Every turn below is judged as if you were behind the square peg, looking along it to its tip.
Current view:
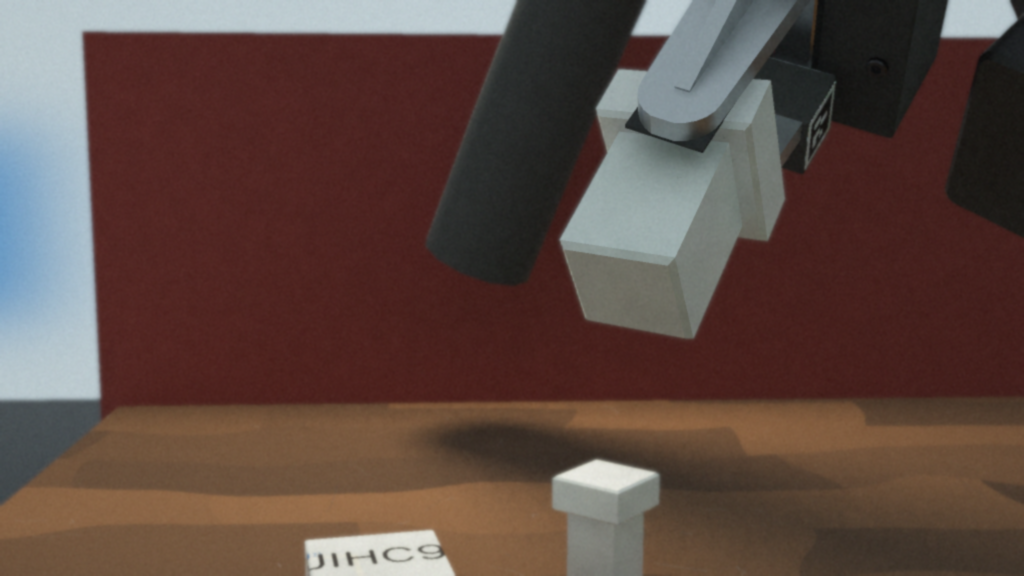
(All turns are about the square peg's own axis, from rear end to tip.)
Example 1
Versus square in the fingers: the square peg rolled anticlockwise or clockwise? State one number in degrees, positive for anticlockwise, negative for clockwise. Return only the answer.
-9.0
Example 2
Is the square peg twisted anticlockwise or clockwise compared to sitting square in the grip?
clockwise
